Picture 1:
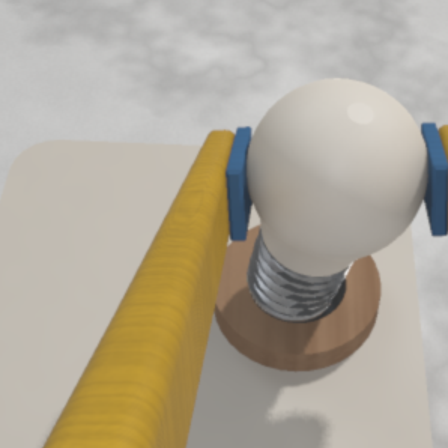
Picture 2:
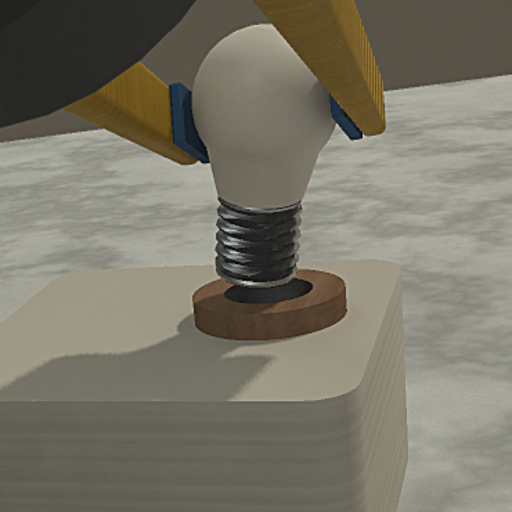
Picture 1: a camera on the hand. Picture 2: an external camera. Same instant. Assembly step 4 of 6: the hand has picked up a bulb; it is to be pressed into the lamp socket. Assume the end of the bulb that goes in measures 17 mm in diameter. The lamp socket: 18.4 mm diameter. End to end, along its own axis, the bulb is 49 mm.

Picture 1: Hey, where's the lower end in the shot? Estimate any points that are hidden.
[291, 281]
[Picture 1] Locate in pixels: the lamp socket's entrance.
[297, 282]
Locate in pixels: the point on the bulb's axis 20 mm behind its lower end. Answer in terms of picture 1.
[315, 221]
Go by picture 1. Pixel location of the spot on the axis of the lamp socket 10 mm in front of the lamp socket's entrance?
[300, 248]
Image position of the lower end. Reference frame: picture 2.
[255, 272]
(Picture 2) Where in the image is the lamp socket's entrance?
[268, 290]
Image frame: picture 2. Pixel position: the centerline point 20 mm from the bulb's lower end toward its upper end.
[261, 177]
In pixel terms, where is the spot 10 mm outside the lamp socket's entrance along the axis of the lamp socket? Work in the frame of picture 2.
[264, 242]
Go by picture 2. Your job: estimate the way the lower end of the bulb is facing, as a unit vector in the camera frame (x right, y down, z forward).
[-0.01, 0.86, 0.51]
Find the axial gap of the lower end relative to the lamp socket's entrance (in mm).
5.0
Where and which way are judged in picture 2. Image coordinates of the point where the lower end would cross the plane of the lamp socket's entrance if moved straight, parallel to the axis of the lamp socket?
[257, 295]
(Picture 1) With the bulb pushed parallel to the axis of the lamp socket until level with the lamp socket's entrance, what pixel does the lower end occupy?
[289, 298]
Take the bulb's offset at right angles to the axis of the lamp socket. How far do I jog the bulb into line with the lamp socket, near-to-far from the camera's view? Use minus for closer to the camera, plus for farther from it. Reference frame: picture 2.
+3.3 mm
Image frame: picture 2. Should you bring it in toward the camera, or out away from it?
Out away from it
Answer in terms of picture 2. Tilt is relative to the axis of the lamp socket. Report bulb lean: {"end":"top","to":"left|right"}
{"end":"top","to":"right"}
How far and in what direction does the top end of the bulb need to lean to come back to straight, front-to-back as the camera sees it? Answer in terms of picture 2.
9° away from the camera
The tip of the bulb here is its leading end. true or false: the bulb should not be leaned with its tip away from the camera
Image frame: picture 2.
true
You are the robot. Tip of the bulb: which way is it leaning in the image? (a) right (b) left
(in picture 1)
b
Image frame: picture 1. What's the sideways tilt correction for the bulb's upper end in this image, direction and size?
Left, 10°
